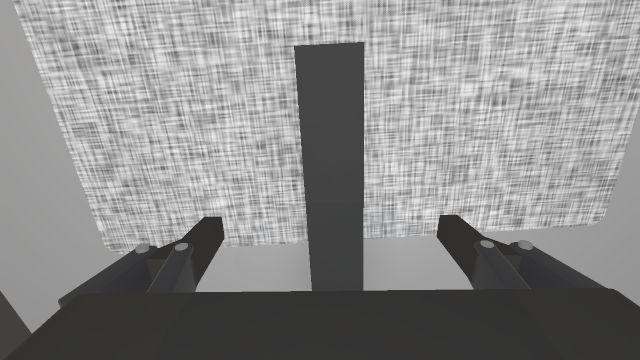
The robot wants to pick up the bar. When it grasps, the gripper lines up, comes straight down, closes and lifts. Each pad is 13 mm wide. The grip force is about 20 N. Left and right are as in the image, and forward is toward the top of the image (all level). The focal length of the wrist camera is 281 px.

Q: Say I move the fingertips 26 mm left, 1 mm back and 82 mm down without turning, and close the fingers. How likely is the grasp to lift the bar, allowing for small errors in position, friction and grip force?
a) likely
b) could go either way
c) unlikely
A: b
